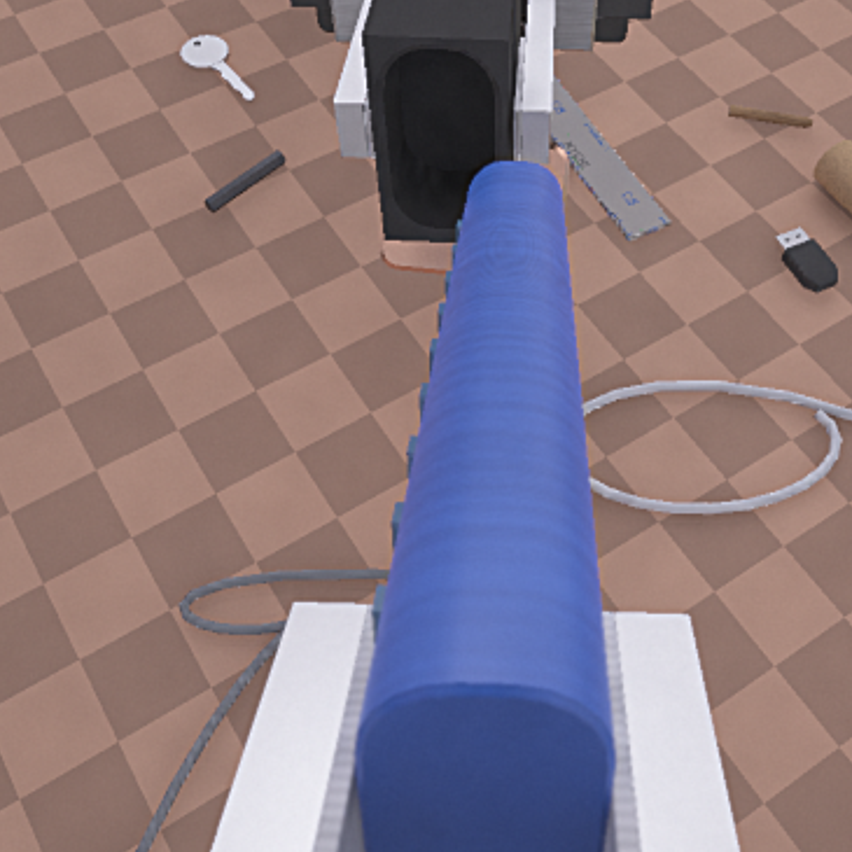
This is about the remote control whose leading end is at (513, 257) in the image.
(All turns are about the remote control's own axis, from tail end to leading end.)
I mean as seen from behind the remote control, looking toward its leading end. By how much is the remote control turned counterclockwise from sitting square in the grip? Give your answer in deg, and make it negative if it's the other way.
0.0
